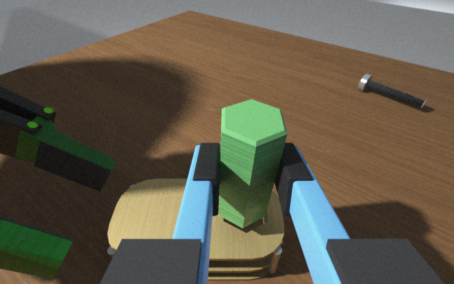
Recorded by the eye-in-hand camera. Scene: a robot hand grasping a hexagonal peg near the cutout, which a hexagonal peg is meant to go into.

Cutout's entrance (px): [245, 210]
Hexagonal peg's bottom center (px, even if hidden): [241, 205]
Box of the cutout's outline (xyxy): [223, 191, 267, 231]
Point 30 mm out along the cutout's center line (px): [247, 175]
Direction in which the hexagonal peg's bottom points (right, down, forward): [-0.04, 0.72, 0.70]
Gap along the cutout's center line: 8.9 mm
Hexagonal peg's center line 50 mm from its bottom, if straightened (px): [245, 133]
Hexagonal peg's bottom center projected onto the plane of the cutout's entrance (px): [240, 214]

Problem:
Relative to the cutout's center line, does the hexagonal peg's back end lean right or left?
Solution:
Right

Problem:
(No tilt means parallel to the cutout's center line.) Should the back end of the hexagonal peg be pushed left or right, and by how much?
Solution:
Left, 2°

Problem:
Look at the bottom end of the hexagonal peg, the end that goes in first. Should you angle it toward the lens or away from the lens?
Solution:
toward

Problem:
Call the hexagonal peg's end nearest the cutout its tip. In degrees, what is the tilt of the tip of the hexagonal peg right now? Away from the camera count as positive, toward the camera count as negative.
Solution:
+2°

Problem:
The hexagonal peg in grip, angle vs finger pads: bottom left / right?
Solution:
Left

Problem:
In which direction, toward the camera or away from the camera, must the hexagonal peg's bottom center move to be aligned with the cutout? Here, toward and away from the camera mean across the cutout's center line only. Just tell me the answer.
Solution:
Away
